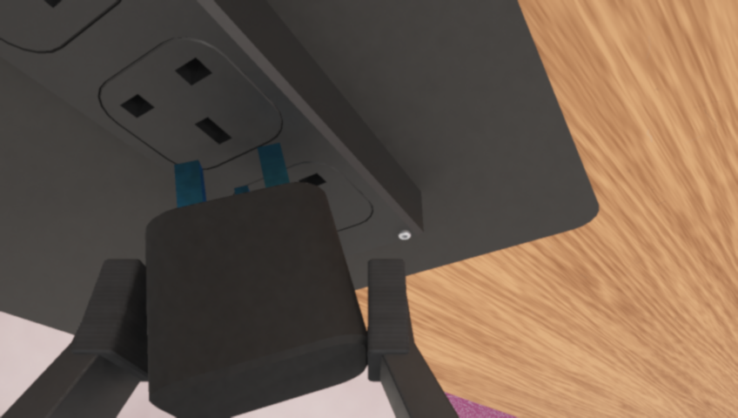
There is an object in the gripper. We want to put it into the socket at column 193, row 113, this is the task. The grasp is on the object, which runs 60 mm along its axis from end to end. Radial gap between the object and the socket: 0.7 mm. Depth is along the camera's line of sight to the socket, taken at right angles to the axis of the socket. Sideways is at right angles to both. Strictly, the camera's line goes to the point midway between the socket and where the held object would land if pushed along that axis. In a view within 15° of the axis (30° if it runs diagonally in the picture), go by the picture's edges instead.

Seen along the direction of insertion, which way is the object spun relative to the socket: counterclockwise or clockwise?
It's spun clockwise.
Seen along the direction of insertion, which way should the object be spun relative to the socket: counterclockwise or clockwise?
It should be spun counterclockwise.
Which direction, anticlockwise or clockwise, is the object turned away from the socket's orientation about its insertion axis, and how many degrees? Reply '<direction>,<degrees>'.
clockwise,31.2
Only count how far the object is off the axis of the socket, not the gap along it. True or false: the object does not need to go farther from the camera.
True
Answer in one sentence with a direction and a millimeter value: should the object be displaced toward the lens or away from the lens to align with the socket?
It should be displaced 10.5 mm toward the lens.
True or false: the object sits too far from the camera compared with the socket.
True
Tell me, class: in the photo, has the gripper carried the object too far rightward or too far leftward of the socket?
It has carried it too far rightward.
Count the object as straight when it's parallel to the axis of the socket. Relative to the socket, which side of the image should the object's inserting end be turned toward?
Right
